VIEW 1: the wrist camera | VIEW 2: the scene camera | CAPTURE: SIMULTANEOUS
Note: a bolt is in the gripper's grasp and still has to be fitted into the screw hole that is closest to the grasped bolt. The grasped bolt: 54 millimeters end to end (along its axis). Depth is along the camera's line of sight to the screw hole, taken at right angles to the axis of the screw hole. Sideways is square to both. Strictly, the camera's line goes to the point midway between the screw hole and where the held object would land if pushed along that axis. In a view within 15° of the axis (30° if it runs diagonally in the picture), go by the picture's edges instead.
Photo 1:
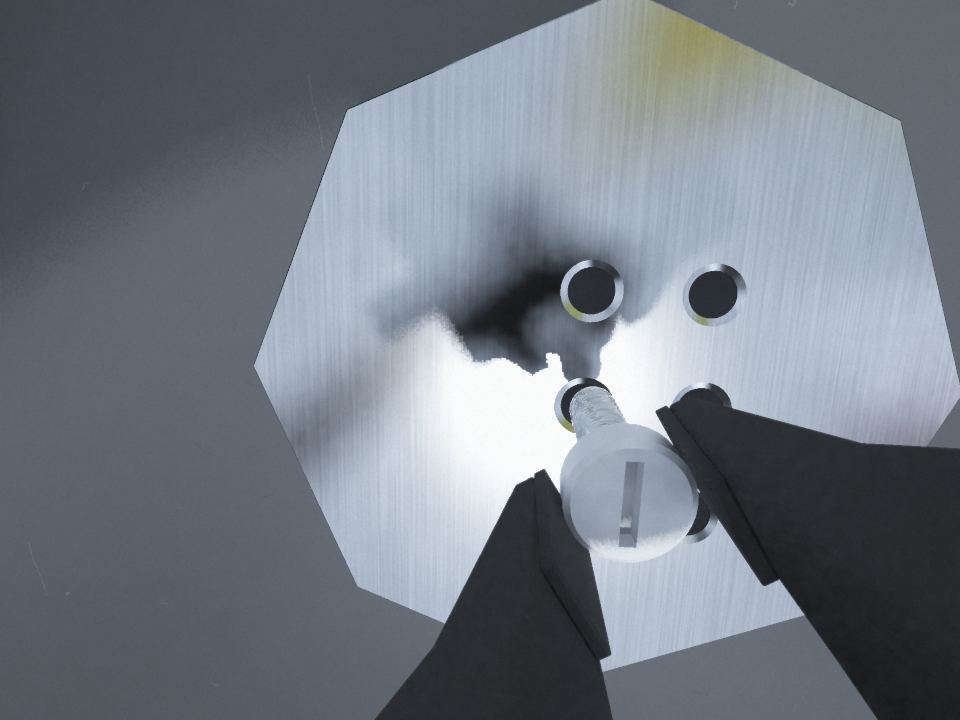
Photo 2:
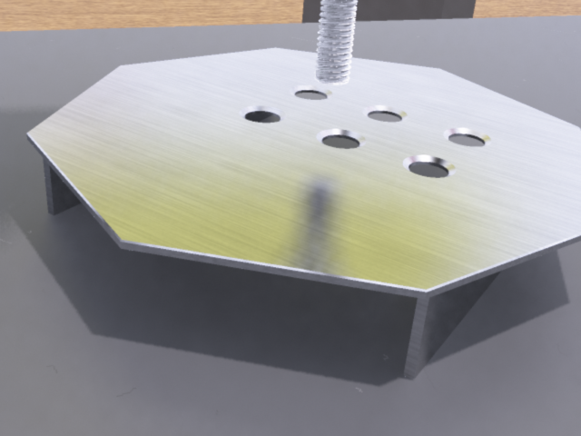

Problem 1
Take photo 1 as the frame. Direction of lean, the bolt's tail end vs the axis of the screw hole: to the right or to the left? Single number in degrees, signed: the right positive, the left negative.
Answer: 0

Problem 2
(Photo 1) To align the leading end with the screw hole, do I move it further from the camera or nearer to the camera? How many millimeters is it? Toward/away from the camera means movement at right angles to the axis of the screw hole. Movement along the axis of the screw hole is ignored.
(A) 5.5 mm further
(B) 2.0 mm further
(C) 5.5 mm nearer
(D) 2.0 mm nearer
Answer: A

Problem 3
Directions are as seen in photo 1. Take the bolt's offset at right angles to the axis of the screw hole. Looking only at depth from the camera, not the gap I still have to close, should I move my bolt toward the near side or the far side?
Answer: Toward the far side.
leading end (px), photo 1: [592, 407]
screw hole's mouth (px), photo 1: [584, 406]
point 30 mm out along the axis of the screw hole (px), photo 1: [598, 444]
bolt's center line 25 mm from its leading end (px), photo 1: [606, 443]
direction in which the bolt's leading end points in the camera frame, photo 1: [0.06, -0.23, 0.97]
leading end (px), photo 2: [331, 79]
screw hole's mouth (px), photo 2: [341, 138]
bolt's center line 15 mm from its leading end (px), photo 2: [335, 35]
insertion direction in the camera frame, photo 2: [-0.08, 0.87, 0.48]
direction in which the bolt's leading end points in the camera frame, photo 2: [-0.07, 0.87, 0.48]
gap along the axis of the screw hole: 19.8 mm
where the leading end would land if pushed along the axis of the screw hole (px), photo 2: [326, 134]
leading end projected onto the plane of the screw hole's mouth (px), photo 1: [583, 386]
